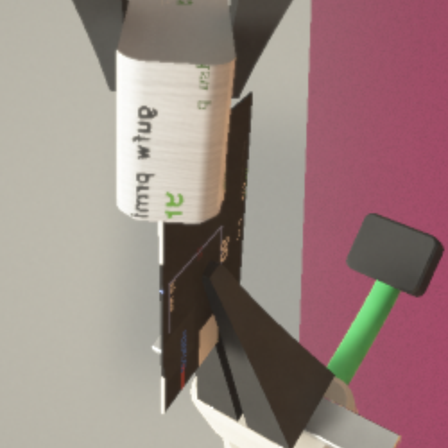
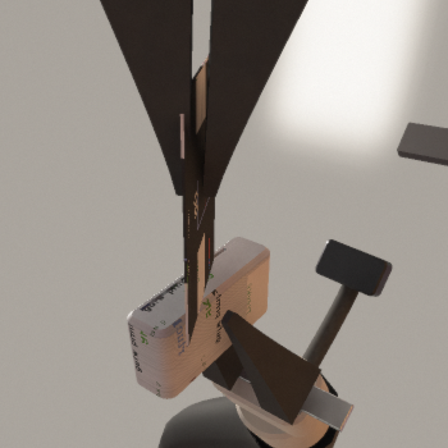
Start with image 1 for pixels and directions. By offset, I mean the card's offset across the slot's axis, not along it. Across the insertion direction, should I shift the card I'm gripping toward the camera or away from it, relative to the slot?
I should shift it toward the camera.

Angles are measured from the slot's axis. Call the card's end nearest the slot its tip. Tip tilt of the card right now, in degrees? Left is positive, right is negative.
+3°

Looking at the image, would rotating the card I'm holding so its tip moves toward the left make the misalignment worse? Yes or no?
Yes

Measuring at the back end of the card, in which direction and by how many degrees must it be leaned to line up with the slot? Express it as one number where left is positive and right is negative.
+3°

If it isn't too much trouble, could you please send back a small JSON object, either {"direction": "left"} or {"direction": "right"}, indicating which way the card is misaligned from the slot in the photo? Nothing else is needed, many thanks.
{"direction": "right"}

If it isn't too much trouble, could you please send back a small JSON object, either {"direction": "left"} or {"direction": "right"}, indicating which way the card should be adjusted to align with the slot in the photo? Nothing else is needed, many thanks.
{"direction": "left"}

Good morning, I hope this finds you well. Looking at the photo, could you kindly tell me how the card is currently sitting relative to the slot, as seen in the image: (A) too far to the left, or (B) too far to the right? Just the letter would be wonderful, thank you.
B
